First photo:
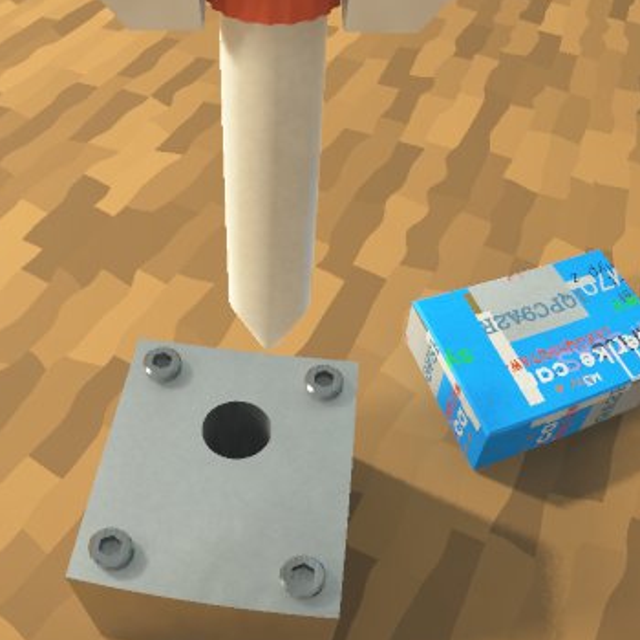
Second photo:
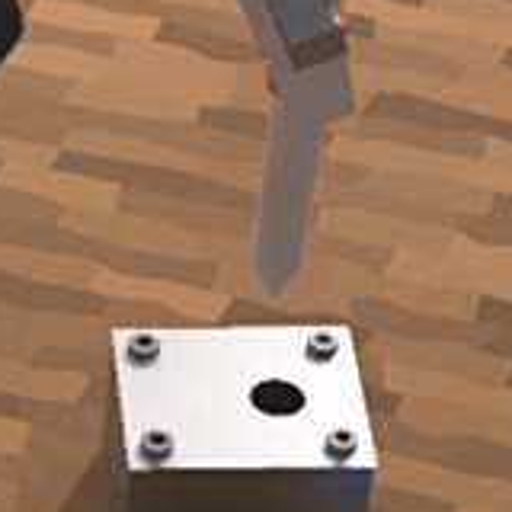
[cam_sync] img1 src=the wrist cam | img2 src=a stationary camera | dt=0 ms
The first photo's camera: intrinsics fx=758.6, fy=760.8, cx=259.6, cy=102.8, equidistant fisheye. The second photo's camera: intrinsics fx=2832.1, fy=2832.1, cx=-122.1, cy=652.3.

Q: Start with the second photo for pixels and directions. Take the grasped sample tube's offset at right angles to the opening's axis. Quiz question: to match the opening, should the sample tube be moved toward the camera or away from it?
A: Away from it
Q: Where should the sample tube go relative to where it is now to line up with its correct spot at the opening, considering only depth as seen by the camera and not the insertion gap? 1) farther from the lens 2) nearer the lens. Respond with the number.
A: 1
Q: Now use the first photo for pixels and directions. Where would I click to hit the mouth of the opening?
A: [236, 429]
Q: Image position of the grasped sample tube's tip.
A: [269, 340]
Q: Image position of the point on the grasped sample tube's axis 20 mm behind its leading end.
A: [271, 220]
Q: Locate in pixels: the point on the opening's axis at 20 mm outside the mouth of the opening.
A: [233, 353]
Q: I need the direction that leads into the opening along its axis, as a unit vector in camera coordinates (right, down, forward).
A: [0.00, 0.83, 0.56]
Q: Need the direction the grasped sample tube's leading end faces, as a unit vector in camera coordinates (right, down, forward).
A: [0.00, 0.83, 0.56]
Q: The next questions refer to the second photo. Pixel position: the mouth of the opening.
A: [277, 397]
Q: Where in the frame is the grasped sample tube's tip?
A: [272, 295]
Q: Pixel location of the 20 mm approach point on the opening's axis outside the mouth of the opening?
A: [290, 317]
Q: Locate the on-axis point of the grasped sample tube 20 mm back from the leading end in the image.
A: [284, 206]
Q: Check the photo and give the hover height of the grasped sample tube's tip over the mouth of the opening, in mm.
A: 30 mm
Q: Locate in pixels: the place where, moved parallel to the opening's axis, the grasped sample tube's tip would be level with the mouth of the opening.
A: [253, 418]
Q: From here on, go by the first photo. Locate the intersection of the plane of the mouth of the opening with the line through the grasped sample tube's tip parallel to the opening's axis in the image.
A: [267, 461]
